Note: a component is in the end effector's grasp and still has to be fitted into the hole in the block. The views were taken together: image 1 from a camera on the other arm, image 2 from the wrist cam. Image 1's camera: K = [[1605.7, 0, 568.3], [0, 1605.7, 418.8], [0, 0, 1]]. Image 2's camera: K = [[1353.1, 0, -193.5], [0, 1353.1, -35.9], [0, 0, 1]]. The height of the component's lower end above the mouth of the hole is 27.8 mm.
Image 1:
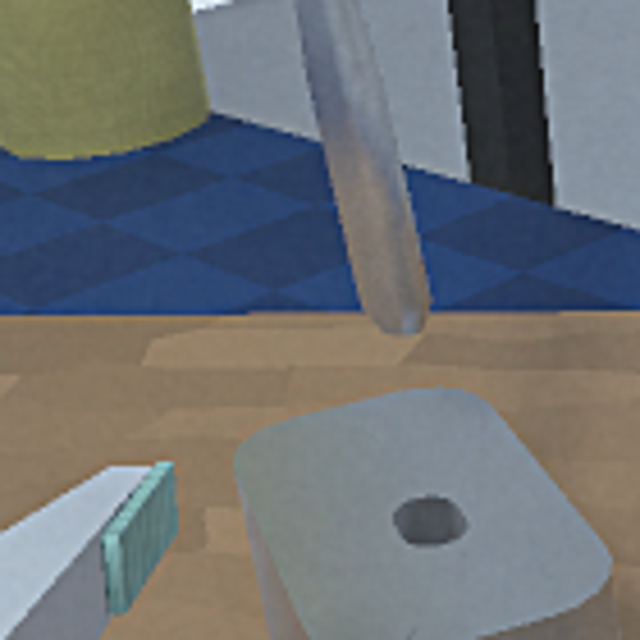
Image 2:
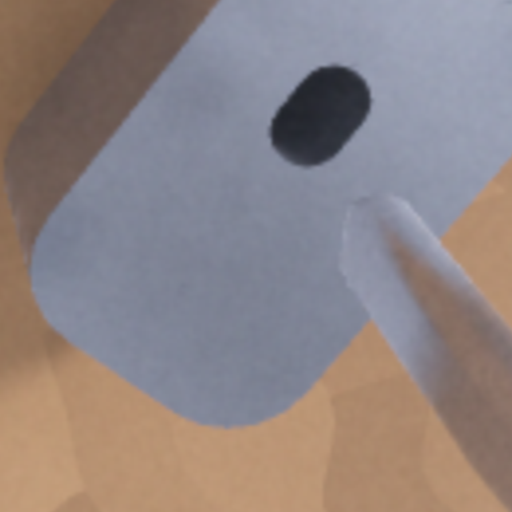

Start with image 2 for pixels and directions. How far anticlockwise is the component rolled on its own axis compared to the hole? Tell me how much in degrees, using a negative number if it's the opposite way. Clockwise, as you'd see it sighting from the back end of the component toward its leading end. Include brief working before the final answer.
Across its leading end, its midline runs from [345, 222] to [381, 226]
Matched to the hole, that would run from [349, 214] to [377, 234]
So it's rolled about 30° anticlockwise
Answer: 30

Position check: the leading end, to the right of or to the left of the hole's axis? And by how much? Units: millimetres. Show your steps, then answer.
Leading end at [363, 224], hole at [320, 116]
Gap along the axis ≈ 27.8 mm
Pushed straight in, it lands at [286, 140]
Its miss has a component of 31.9 px to the left
Scale that way ≈ 8.0 px/mm
Offset = 31.9 / 8.0 = 4.0 mm
Answer: Left, 4.0 mm

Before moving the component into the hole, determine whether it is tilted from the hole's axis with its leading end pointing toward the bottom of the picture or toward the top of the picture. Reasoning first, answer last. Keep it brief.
Leading end at [363, 224]
30 mm back along its center line: [485, 388]
If it were straight, that would be at [487, 359]
The difference has a component of 29.9 px toward the bottom of the picture
At about 10.79 px/mm, that's 29.9 / 10.79 = 2.8 mm
Its back end leans asin(2.8 / 30) = 5° that way, so its leading end points toward the top of the picture
Answer: Up

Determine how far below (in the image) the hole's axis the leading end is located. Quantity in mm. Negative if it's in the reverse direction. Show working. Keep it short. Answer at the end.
Leading end at [363, 224], hole at [320, 116]
Gap along the axis ≈ 27.8 mm
Pushed straight in, it lands at [286, 140]
Its miss has a component of 25.0 px toward the bottom of the picture
Scale that way ≈ 7.55 px/mm
Offset = 25.0 / 7.55 = 3.3 mm
Answer: 3.3
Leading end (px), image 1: [402, 329]
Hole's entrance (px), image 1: [429, 521]
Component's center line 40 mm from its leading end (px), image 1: [336, 41]
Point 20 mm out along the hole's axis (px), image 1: [410, 396]
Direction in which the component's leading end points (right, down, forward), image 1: [0.17, 0.89, 0.41]
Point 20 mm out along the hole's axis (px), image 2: [377, 170]
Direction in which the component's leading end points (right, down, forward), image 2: [0.04, -0.29, 0.96]
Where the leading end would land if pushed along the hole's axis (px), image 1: [428, 503]
